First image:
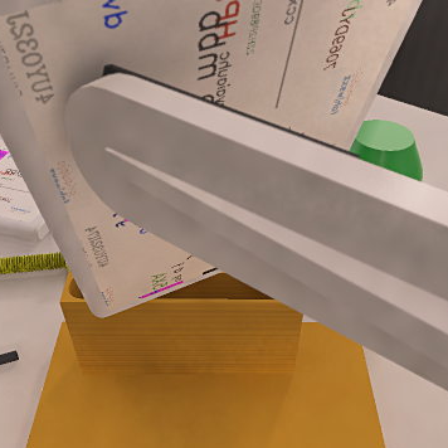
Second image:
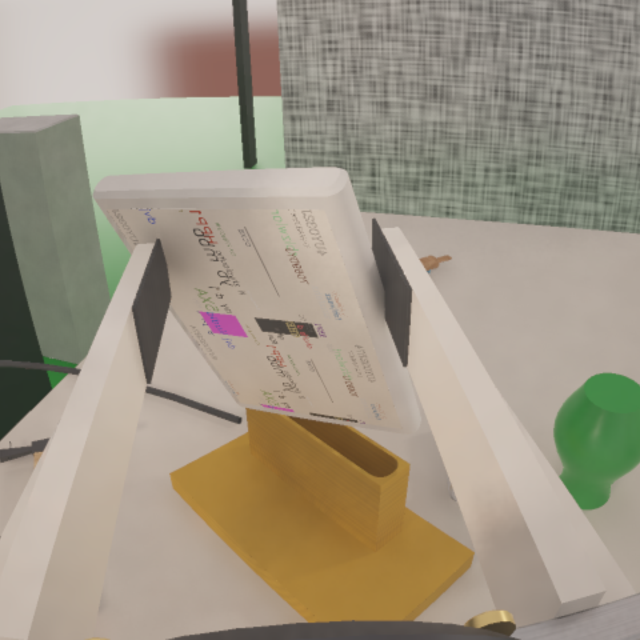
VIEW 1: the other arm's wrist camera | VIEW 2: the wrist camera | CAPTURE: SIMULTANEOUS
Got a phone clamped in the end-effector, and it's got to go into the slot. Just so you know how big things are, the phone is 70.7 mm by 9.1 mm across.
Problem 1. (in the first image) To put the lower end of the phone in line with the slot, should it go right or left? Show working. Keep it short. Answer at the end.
Leading end at (203, 265), slot at (184, 285)
Gap along the axis ≈ 11.9 mm
Pushed straight in, it lands at (204, 293)
Its miss has a component of 19.2 px right
Scale that way ≈ 3.13 px/mm
Offset = 19.2 / 3.13 = 6.1 mm
Answer: left
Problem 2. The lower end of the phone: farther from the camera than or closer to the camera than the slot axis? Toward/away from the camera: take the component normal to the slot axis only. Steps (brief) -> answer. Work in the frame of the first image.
The first image: leading end at (203, 265), slot at (184, 285)
The second image: leading end at (324, 411), slot at (319, 423)
Let g be the gap along the axis, d the offset away from the first image's camera, and s the offset to the right in the first image
s ≈ 6.1 mm
In the first image it looks 5.6 mm out along the axis: 0.72 g + 0.7 d - 0.02 s = 5.6
In the second image it looks 1.7 mm across the axis (right is positive): 0.69 d + 0.73 s = 1.7
Solving: g = 11.8 mm, d = -4.0 mm
Answer: closer
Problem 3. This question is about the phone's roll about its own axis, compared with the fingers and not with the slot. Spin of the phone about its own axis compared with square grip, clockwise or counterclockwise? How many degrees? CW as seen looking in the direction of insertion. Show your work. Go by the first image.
Across its leading end, its midline runs from (95, 307) to (300, 228)
Square in the fingers, that would run from (124, 346) to (272, 195)
So it's rolled about 25° clockwise
Answer: 25° clockwise
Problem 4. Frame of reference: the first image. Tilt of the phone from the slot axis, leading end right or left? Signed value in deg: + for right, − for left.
-2
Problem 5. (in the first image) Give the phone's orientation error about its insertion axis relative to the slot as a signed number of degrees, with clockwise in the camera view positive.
-26°
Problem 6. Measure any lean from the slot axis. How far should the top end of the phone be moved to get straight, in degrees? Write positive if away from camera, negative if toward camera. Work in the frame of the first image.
+24°
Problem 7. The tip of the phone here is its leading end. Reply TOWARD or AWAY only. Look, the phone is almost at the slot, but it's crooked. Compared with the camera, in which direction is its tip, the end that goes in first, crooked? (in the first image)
AWAY
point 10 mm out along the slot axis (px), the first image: (182, 262)
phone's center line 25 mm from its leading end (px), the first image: (206, 227)
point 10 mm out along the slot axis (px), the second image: (319, 403)
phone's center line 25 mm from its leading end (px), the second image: (304, 374)
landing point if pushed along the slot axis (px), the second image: (324, 436)
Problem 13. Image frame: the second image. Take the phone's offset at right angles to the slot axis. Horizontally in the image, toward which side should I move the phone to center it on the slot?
The left.
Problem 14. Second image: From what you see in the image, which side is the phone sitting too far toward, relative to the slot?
The right
